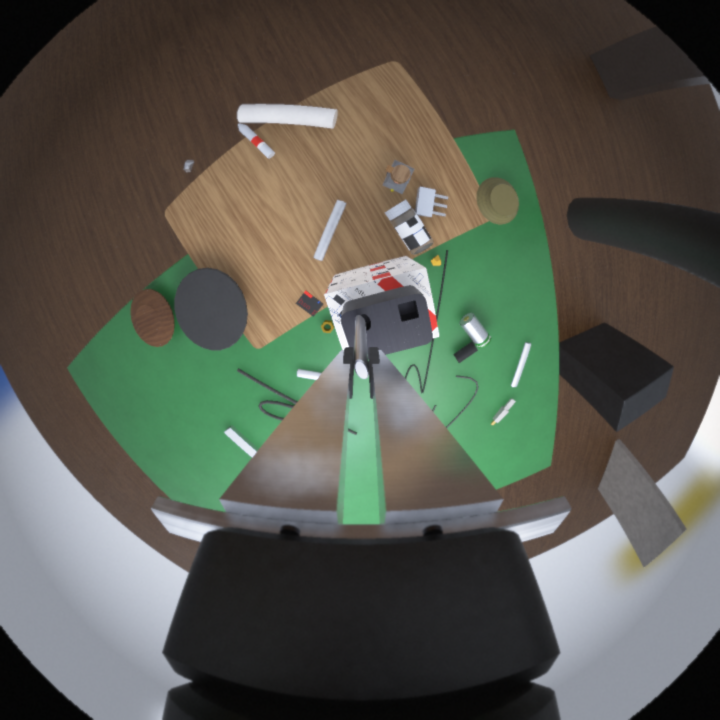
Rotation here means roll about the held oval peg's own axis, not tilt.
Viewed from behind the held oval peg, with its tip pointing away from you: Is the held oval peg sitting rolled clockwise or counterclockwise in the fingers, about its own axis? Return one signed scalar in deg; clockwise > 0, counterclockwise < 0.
-20

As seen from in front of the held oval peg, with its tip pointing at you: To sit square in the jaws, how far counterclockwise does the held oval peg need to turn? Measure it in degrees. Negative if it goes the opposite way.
20
